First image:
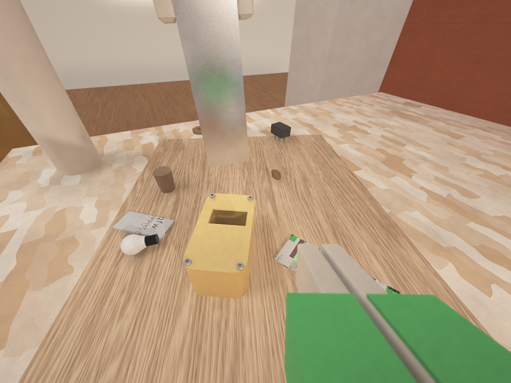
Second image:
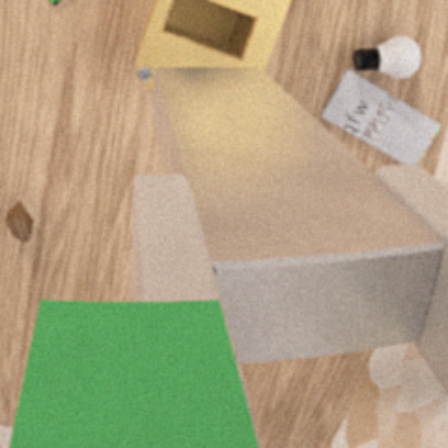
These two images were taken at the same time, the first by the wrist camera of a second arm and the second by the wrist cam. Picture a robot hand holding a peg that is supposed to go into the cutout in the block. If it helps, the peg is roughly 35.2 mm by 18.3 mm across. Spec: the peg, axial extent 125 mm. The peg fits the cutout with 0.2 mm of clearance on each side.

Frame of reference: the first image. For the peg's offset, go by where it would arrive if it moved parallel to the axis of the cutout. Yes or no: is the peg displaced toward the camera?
No
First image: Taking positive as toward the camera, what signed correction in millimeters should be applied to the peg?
+18.9 mm
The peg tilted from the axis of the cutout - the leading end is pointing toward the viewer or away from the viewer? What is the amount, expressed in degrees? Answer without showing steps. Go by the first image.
2 deg toward
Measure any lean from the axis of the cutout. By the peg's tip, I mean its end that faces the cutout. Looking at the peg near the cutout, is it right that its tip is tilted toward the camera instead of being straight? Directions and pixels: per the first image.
Yes
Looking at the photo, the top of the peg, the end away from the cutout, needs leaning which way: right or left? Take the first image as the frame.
right
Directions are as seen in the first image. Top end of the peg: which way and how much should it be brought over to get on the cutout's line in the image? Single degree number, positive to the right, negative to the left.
3°
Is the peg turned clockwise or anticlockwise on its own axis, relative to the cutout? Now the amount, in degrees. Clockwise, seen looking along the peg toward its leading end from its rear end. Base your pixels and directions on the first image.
19 deg anticlockwise
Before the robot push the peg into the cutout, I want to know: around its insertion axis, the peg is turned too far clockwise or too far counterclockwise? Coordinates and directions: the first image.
Too far counterclockwise
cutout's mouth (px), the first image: [228, 216]
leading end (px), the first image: [228, 159]
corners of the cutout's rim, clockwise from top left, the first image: [213, 209], [247, 211], [245, 225], [208, 222]
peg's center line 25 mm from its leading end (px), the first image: [224, 133]
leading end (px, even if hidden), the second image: [205, 93]
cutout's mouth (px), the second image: [210, 24]
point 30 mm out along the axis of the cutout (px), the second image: [217, 31]
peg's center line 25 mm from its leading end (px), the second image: [217, 114]
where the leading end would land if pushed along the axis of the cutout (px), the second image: [194, 67]
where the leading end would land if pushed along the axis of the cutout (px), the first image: [231, 203]
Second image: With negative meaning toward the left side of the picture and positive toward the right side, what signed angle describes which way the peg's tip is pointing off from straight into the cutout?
-3°
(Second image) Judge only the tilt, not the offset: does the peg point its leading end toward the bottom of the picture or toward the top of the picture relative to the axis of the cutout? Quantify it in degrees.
2 deg up
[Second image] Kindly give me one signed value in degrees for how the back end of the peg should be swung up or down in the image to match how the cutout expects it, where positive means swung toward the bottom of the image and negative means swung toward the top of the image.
-2°
